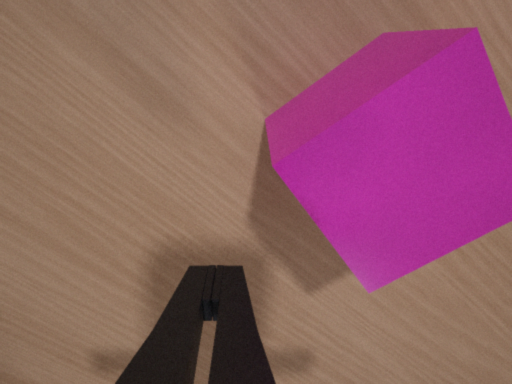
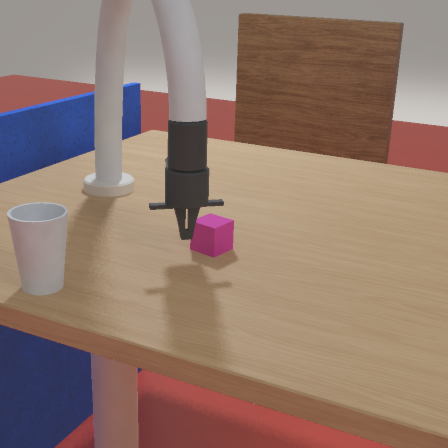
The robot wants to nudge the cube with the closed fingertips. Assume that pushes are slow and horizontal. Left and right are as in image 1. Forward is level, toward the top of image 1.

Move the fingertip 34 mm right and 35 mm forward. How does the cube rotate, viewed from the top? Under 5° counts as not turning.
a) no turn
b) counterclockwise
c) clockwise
c

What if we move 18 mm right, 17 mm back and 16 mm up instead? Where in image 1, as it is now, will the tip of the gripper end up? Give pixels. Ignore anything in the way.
[282, 361]

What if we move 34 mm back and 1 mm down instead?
[222, 350]

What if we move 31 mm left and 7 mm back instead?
[116, 292]

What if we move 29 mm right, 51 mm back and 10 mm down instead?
[301, 358]

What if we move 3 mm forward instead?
[216, 265]

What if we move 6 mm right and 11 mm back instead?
[237, 303]

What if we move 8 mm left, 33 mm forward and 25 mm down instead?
[195, 139]
